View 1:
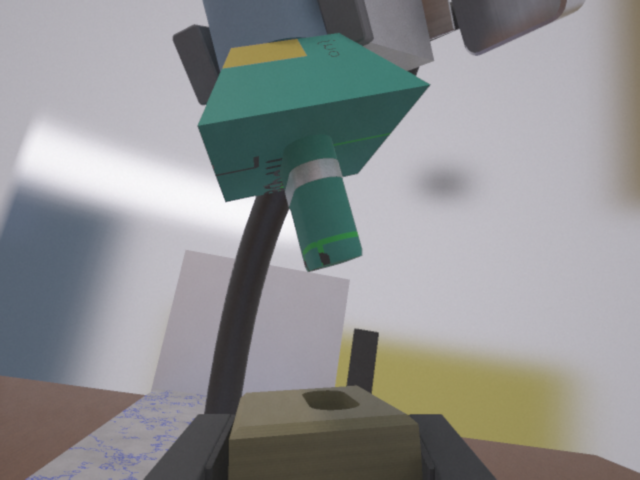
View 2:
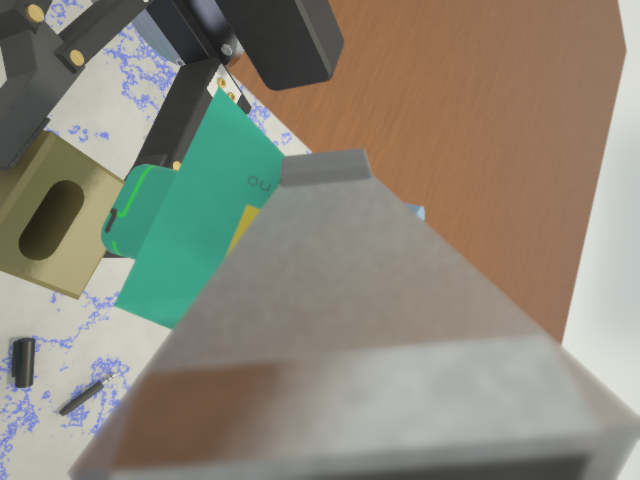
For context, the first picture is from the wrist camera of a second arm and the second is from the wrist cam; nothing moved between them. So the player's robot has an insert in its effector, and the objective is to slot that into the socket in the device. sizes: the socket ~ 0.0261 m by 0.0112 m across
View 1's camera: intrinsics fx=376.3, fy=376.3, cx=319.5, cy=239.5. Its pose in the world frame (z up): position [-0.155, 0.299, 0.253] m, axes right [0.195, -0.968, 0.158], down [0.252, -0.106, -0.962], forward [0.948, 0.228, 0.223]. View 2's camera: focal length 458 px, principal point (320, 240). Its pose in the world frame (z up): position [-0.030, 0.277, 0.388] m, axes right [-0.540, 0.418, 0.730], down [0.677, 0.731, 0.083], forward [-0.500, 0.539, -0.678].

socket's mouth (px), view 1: (328, 398)
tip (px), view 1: (332, 264)
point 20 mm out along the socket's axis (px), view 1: (325, 314)
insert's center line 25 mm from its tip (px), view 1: (305, 164)
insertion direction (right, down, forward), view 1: [0.04, 0.97, -0.23]
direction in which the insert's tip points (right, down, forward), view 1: [0.26, 0.96, -0.10]
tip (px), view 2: (128, 207)
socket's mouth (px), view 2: (53, 219)
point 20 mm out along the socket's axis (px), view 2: (89, 232)
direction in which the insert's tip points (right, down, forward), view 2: [-0.93, -0.21, 0.31]
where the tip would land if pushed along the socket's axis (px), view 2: (68, 191)
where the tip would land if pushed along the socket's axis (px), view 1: (339, 406)
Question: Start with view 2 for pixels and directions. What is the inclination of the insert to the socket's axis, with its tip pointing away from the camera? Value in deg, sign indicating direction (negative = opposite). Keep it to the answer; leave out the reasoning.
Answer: -15
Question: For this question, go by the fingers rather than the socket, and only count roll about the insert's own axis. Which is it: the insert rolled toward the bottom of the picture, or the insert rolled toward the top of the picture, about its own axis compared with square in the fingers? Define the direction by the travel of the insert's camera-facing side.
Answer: down
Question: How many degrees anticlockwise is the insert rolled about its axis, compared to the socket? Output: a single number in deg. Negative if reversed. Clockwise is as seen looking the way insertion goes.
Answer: -1
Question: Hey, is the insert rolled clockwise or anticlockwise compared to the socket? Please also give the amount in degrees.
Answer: clockwise, 1 degree
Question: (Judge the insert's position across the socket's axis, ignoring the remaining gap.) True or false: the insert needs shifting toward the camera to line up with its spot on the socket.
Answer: True
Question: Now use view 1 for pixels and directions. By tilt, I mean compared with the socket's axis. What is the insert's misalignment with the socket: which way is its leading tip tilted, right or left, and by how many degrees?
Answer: Right, 13 degrees
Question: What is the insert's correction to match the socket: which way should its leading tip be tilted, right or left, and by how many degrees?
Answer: Left, 13 degrees
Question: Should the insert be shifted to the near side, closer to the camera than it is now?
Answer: No
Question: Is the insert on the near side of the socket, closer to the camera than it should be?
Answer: Yes
